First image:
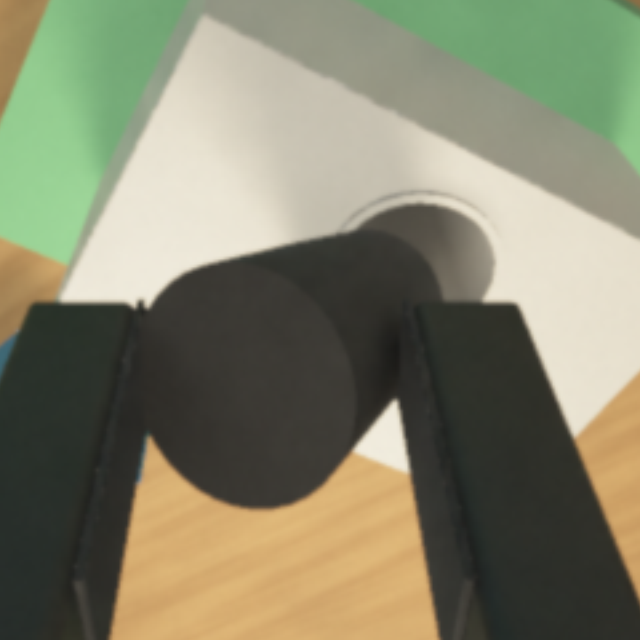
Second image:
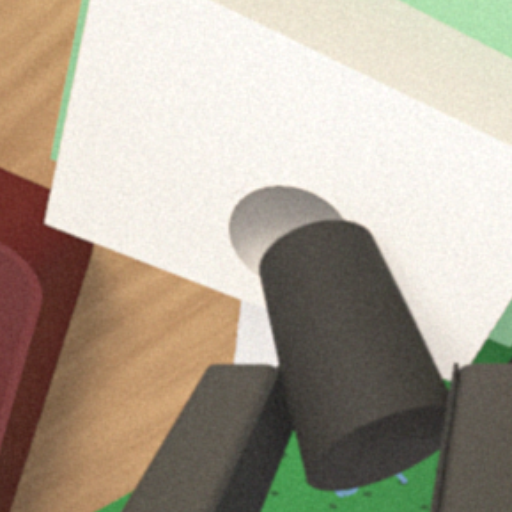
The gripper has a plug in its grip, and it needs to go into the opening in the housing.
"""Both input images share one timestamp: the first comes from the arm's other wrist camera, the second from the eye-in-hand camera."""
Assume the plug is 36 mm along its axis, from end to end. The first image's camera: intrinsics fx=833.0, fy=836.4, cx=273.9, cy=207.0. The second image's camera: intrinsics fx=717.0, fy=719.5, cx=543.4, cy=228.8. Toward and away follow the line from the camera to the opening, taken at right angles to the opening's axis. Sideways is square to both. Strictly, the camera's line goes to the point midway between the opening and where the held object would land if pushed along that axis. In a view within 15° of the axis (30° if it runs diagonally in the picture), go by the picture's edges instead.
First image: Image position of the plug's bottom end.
(369, 304)

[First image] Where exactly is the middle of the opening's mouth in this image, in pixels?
(414, 272)

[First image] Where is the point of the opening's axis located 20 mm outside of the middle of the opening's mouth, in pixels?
(439, 371)

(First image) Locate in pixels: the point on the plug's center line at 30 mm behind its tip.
(267, 367)

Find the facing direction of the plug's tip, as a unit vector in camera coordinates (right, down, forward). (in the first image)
[0.43, -0.10, 0.90]

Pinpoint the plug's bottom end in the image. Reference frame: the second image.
(319, 258)

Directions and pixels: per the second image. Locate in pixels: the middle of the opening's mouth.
(291, 239)

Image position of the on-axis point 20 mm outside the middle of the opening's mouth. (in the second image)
(252, 308)

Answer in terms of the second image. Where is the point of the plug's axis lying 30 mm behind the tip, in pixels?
(373, 412)

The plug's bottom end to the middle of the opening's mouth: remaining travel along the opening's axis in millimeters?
6.7 mm

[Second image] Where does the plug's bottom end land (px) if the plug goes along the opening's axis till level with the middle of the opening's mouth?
(329, 238)

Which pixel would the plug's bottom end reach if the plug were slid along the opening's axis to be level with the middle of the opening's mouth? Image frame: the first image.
(364, 275)

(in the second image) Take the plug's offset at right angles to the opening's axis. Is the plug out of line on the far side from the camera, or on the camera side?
On the camera side, 3.9 mm.

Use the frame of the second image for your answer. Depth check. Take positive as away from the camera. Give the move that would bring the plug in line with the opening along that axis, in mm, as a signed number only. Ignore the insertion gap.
+3.9

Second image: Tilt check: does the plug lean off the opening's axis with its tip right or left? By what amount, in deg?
left, 34.1°

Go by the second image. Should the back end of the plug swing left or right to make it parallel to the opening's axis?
left

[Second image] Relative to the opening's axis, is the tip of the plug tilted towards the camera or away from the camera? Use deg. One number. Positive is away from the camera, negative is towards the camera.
-5.7

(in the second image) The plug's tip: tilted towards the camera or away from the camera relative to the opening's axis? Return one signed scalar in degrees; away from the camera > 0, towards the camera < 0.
-5.7

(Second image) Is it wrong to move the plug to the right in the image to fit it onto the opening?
Yes

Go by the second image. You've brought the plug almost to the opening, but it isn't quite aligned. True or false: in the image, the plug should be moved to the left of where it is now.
True

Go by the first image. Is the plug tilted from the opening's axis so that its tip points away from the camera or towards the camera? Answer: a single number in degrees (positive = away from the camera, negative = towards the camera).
28.9

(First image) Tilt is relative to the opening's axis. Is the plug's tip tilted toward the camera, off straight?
No.
